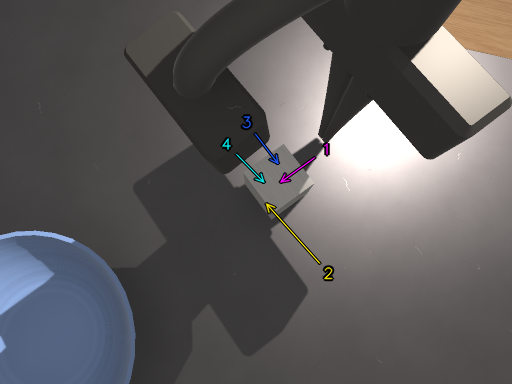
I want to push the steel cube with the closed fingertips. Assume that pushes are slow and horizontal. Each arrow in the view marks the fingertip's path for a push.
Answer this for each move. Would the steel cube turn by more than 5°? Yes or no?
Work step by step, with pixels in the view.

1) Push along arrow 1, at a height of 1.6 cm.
Center of mass: (277, 183)
Path: (314, 157) to (280, 181)
The line of the push goes through the center of mass.
That leaves almost no lever to turn it.
Answer: No
